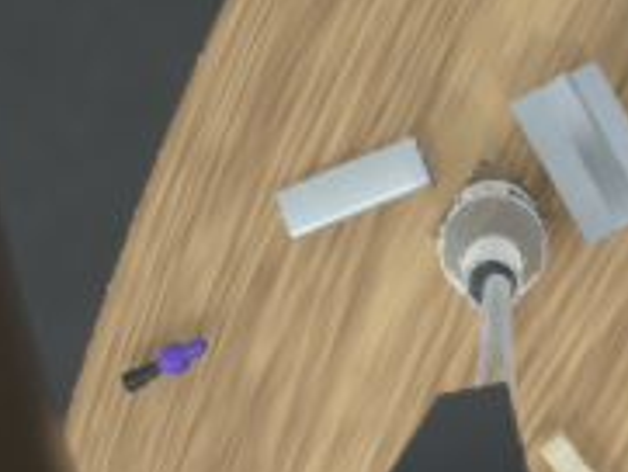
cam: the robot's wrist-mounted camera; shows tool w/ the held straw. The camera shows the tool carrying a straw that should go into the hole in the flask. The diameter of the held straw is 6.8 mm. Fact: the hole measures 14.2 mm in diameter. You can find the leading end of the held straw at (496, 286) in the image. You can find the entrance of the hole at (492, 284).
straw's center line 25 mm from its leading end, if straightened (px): (496, 306)
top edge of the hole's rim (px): (492, 260)
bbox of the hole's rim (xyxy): [467, 260, 516, 308]
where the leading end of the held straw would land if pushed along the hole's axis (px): (496, 279)
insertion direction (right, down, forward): [0.02, -0.24, 0.97]
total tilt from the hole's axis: 0 degrees
